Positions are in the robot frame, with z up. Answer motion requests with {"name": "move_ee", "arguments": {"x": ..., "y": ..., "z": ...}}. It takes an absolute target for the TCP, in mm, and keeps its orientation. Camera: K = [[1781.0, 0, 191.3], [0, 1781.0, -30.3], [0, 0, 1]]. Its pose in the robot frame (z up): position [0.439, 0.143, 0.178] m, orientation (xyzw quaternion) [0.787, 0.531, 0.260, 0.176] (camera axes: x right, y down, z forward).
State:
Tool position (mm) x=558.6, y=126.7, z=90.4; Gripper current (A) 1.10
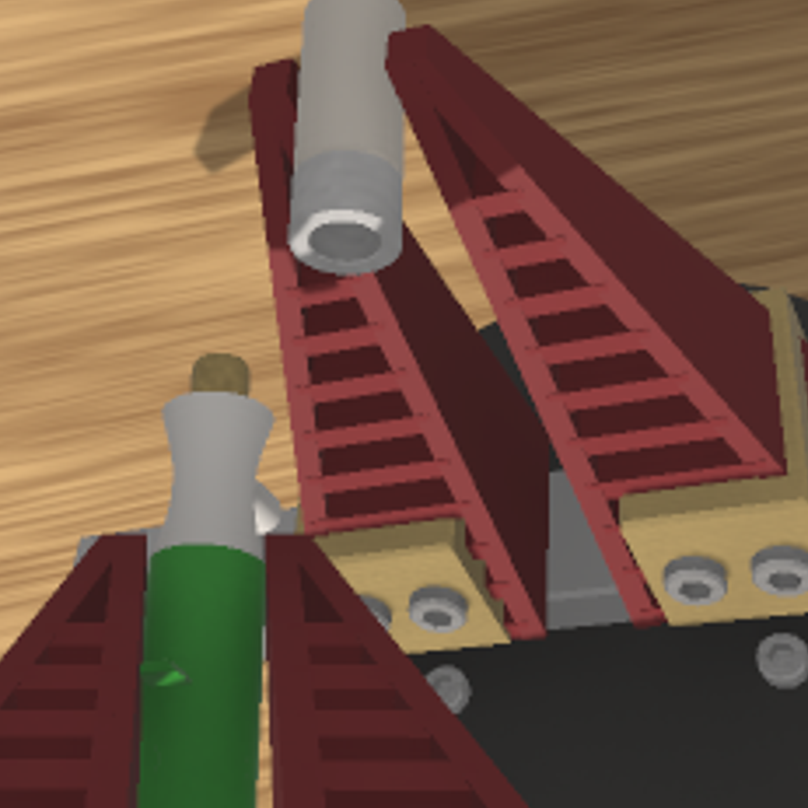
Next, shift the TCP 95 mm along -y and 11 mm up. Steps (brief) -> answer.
Now at x=558.6, y=126.7, z=90.4
Move by x=0.0, y=-95.0, z=11.0
x: 558.6 + 0.0 = 558.6
y: 126.7 - 95.0 = 31.7
z: 90.4 + 11.0 = 101.4
=> {"name": "move_ee", "arguments": {"x": 558.6, "y": 31.7, "z": 101.4}}
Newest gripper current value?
1.10 A
